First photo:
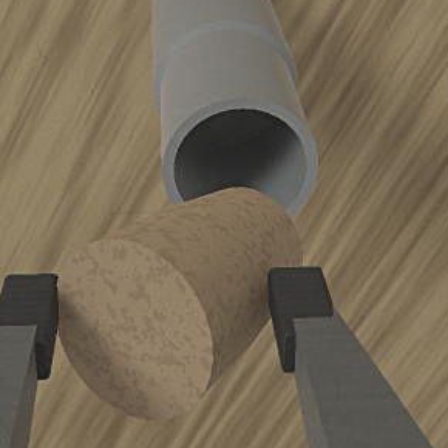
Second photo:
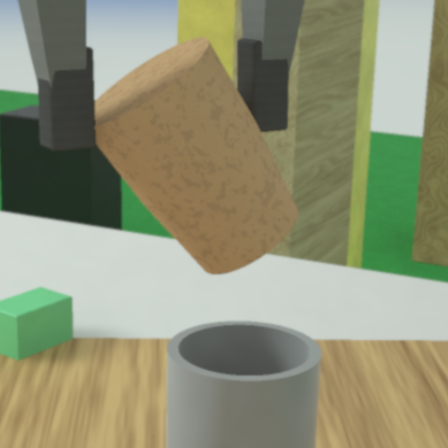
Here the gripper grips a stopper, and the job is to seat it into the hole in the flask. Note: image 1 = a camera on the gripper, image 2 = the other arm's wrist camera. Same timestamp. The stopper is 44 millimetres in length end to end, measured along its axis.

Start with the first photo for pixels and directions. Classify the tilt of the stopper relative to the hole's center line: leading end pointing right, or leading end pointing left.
right
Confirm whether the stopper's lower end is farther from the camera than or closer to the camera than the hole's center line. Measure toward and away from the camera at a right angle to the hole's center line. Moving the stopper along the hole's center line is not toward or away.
farther
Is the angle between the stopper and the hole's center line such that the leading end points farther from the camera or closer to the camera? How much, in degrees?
farther, 17 degrees
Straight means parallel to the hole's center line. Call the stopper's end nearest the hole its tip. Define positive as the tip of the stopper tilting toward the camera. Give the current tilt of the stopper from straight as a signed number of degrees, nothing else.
-17
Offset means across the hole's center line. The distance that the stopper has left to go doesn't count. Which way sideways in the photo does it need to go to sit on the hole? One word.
right
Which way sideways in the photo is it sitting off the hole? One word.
left
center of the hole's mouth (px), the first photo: [240, 169]
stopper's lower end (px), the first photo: [246, 246]
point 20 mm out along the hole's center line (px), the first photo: [248, 212]
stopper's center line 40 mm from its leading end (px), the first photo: [143, 320]
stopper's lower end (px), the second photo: [249, 238]
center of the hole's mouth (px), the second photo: [244, 348]
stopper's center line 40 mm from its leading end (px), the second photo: [155, 98]
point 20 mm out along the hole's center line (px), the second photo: [247, 271]
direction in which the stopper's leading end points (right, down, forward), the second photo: [0.52, 0.76, 0.40]
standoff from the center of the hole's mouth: 29.2 mm
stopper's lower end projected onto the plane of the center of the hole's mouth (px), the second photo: [245, 353]
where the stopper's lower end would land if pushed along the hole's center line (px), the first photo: [235, 179]
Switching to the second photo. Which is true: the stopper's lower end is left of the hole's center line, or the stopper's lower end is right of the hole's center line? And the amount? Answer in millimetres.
right, 0.4 mm
